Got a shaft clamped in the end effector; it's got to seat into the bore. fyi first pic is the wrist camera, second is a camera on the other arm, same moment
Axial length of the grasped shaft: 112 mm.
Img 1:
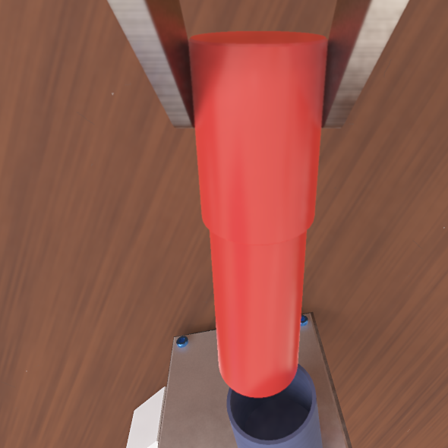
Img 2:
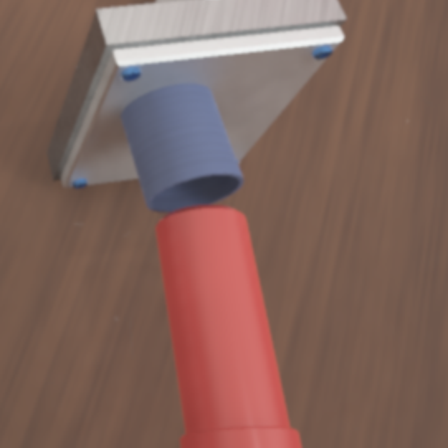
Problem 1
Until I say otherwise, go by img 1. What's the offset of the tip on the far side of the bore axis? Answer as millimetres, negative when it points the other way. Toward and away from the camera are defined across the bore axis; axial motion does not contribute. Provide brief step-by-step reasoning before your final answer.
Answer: Img 1: tip at (258, 363), bore at (270, 395)
Img 2: tip at (199, 218), bore at (194, 193)
Let g be the gap along the axis, d the offset away from img 1's camera, and s the offset to the right in img 1
s ≈ -2.0 mm
In img 1 it looks 11.0 mm out along the axis: 0.56 g + 0.83 d + 0.01 s = 11.0
In img 2 it looks 8.0 mm out along the axis: 0.95 g + 0.29 d - 0.1 s = 8.0
Solving: g = 5.2 mm, d = 9.7 mm
=> 9.7
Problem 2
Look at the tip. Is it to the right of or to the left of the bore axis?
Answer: Left
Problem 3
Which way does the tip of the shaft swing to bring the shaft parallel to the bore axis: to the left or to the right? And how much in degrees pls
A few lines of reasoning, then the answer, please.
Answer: Tip at (258, 363)
50 mm back along its center line: (258, 252)
If it were straight, that would be at (234, 253)
The difference has a component of 23.6 px to the right
At about 3.26 px/mm, that's 23.6 / 3.26 = 7.2 mm
Its rear end leans asin(7.2 / 50) = 8° that way, so its tip points to the left
=> 8 degrees right
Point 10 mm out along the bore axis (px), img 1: (266, 377)
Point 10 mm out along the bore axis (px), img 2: (204, 223)
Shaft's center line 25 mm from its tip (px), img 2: (212, 295)
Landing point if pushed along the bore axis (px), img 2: (194, 203)
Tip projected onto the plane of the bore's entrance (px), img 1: (260, 372)
